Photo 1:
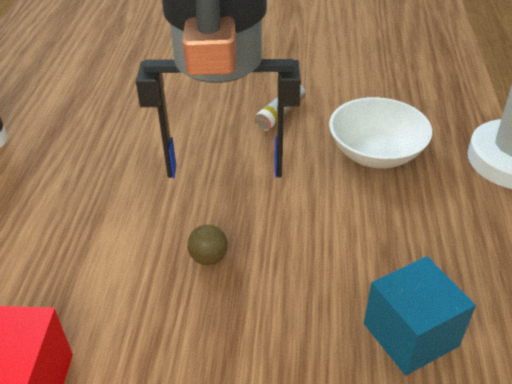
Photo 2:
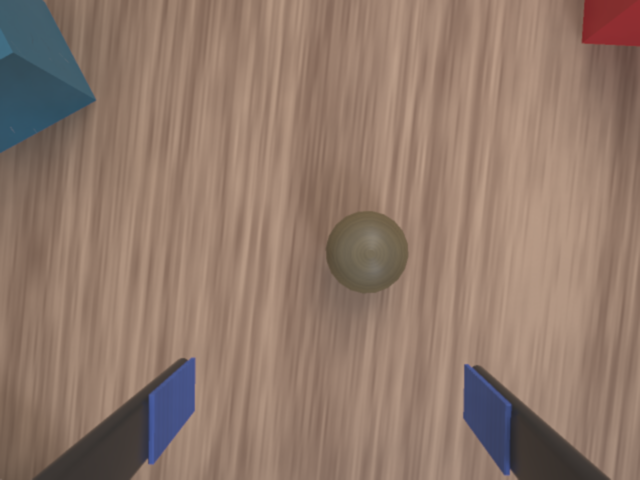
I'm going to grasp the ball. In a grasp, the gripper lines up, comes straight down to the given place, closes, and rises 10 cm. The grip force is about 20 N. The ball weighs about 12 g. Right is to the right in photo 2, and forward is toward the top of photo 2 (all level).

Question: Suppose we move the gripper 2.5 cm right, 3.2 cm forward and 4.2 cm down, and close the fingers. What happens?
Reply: It's held firmly, and lifts cleanly.

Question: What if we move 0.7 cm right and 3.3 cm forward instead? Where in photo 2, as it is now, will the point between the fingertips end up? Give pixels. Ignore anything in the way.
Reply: (350, 280)

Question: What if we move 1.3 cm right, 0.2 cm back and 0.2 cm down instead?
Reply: (368, 393)

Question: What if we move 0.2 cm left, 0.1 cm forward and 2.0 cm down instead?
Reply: (323, 365)
